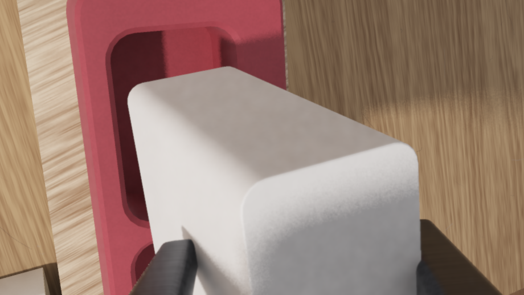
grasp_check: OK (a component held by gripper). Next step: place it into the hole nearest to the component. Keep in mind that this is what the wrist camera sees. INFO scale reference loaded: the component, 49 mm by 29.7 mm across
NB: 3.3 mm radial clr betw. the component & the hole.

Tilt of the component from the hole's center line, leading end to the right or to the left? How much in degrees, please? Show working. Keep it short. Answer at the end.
Leading end at [198, 167]
50 mm back along its center line: [282, 247]
If it were straight, that would be at [270, 242]
The difference has a component of 12.2 px to the right
At about 5.05 px/mm, that's 12.2 / 5.05 = 2.4 mm
Its tail end leans asin(2.4 / 50) = 3° that way, so its leading end points to the left
Final answer: 3 degrees left

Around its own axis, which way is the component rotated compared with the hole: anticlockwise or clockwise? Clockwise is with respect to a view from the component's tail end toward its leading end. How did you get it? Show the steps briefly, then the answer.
Across its leading end, its midline runs from [141, 181] to [251, 153]
Matched to the hole, that would run from [141, 177] to [251, 157]
So it's rolled about 4° anticlockwise
Final answer: Anticlockwise

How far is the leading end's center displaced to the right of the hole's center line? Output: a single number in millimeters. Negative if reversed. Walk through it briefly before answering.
Leading end at [198, 167], hole at [183, 126]
Gap along the axis ≈ 22.8 mm
Pushed straight in, it lands at [177, 145]
Its miss has a component of 6.4 px to the left
Scale that way ≈ 3.4 px/mm
Offset = 6.4 / 3.4 = 1.9 mm
Final answer: -1.9

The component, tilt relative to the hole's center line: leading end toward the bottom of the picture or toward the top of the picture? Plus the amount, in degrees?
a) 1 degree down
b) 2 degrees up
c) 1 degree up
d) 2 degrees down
b

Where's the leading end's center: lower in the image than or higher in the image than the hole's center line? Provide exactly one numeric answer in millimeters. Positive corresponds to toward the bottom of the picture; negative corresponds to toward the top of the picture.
5.3

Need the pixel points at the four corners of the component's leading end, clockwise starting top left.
[124, 86], [240, 63], [261, 235], [157, 267]

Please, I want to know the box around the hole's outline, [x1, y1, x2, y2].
[107, 24, 248, 228]

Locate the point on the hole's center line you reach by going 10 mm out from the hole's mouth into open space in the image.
[192, 134]

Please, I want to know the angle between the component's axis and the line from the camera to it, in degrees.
26

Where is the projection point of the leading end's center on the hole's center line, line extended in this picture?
[205, 146]

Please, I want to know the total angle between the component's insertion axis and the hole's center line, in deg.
3
